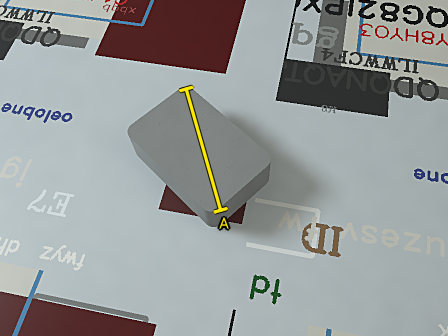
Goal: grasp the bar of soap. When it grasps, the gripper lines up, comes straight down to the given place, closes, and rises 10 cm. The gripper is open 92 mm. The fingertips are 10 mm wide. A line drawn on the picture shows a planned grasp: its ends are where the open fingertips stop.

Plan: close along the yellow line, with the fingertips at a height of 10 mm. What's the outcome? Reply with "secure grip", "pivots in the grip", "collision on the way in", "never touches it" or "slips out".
collision on the way in
